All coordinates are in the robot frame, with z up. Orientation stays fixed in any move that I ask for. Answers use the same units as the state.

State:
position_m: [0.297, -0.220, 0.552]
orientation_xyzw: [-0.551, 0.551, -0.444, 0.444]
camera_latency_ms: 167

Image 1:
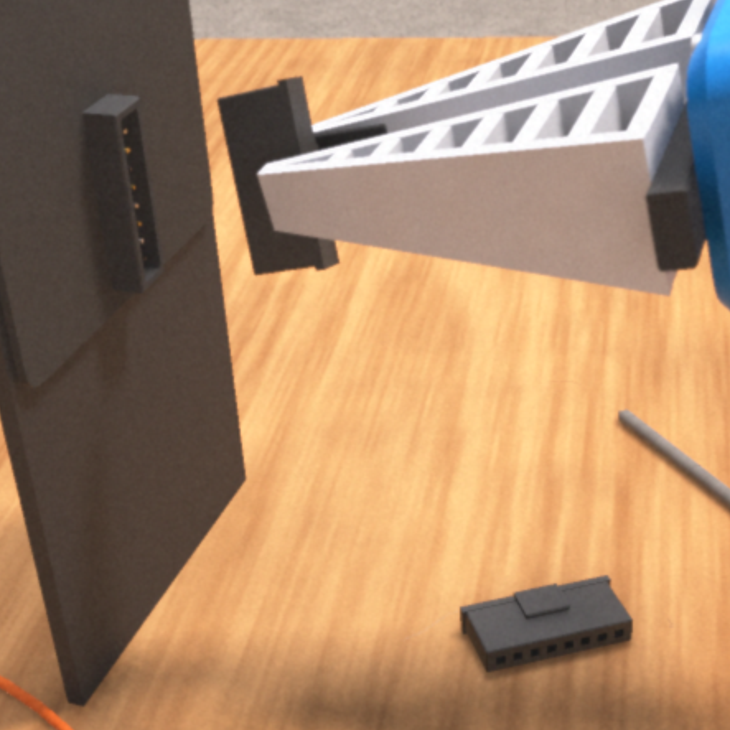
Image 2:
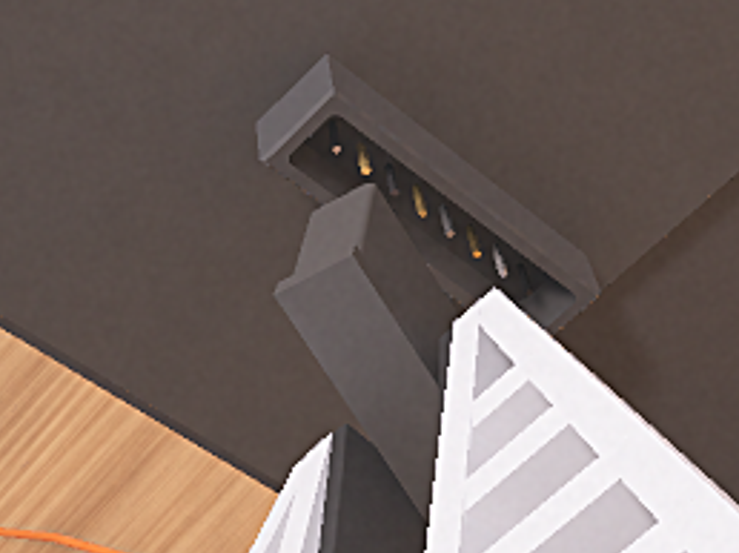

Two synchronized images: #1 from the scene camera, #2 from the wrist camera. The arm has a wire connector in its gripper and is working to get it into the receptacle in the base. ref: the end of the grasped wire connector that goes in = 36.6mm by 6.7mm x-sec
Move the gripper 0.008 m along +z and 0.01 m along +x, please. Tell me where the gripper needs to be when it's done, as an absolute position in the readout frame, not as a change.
[0.307, -0.220, 0.560]
